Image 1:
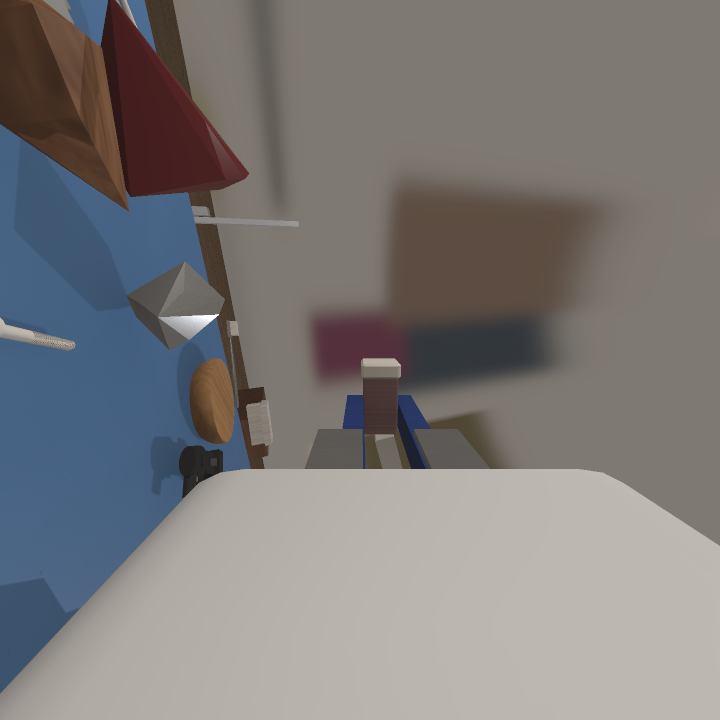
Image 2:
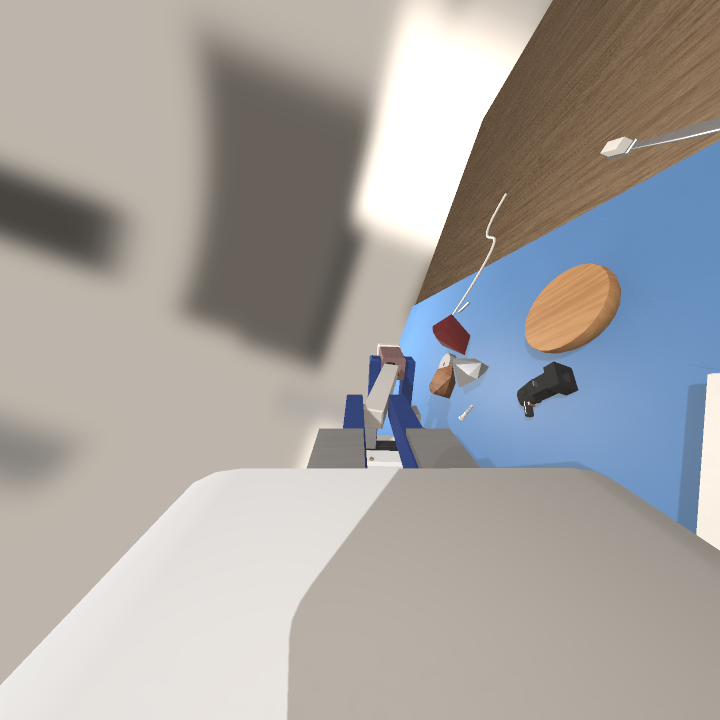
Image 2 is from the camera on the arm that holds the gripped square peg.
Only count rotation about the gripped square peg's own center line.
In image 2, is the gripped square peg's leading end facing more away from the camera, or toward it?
Away
